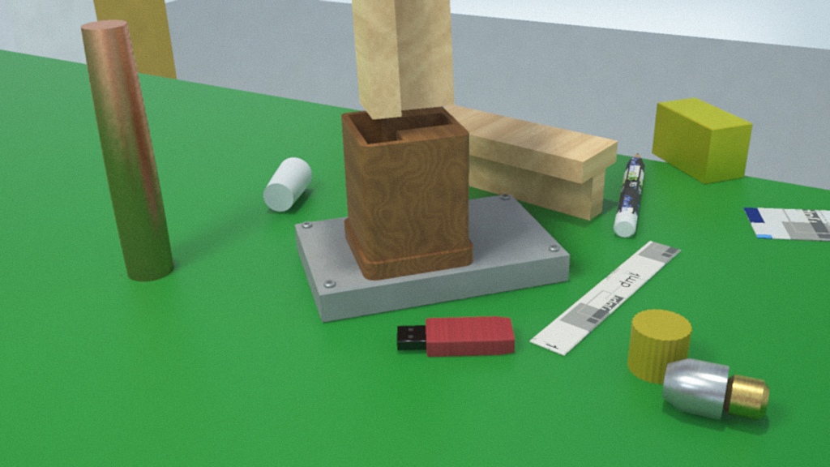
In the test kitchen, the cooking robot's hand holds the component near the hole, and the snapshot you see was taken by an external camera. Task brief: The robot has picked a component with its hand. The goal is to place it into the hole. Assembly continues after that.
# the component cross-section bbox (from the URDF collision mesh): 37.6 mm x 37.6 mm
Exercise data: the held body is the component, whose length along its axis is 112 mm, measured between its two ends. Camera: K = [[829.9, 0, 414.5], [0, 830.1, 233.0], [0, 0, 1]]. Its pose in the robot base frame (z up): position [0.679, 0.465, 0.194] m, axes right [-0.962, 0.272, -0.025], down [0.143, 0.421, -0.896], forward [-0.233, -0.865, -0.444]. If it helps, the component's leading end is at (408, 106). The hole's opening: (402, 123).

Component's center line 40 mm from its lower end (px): (403, 11)
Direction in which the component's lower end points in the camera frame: [0.06, 0.94, 0.35]
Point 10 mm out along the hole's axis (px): (402, 101)
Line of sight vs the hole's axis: 71°
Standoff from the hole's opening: 6.8 mm
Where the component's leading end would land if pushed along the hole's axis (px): (409, 121)

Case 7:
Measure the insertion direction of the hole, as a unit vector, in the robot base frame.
[0.00, 0.00, -1.00]

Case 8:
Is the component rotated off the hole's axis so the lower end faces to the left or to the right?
Right

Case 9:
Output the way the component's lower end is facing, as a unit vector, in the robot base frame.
[0.00, 0.11, -0.99]

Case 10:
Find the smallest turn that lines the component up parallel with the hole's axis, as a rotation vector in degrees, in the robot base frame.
[-6, 0, 0]

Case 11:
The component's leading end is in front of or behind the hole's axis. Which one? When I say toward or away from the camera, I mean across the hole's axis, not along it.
Behind

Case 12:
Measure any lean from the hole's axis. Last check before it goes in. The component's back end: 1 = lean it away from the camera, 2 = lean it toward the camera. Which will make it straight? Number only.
2

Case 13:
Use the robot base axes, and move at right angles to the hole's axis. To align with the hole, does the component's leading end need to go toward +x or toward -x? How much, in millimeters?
+x, 3.3 mm
